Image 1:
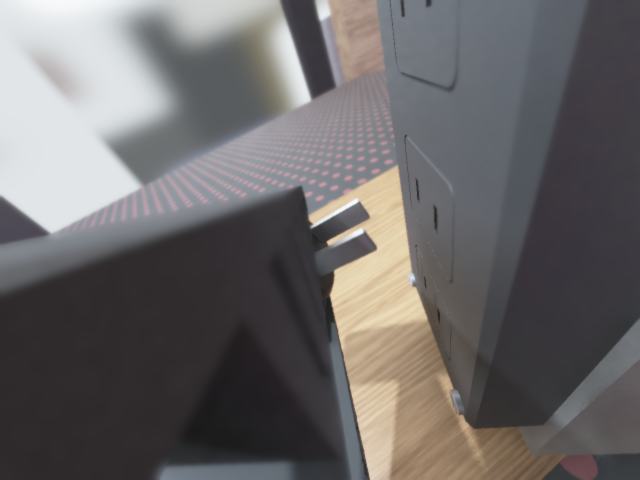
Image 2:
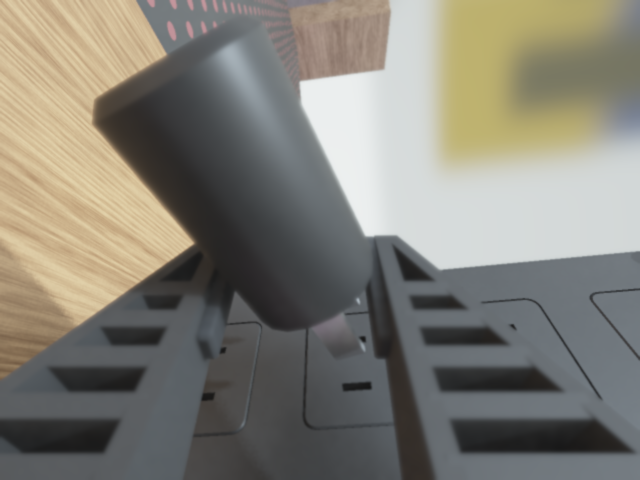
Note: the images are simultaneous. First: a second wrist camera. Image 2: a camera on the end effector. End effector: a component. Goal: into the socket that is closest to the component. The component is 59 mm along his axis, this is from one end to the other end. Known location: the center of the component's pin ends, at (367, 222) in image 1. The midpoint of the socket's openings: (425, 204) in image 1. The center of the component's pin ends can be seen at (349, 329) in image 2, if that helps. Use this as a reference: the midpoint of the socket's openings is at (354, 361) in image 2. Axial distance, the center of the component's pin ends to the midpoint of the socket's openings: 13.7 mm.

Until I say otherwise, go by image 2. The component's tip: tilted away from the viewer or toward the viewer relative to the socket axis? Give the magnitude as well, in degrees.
1° toward

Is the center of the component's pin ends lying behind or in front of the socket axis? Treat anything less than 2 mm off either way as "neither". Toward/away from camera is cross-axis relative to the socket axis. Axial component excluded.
neither

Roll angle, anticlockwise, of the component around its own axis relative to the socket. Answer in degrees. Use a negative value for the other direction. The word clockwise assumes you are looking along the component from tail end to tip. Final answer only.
0

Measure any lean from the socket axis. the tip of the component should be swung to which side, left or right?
left

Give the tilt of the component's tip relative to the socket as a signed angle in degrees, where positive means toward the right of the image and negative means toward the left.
+18°

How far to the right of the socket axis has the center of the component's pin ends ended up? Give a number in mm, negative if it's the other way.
-0.4
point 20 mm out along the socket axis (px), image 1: (342, 225)
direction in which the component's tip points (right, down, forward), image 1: [0.81, -0.44, -0.40]
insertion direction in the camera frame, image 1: [0.95, -0.23, -0.22]
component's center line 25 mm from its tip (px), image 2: (296, 247)
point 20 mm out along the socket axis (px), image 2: (347, 306)
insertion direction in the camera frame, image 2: [0.13, 0.79, 0.60]
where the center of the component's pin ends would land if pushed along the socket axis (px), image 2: (353, 365)
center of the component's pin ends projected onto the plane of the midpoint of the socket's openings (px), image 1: (427, 207)
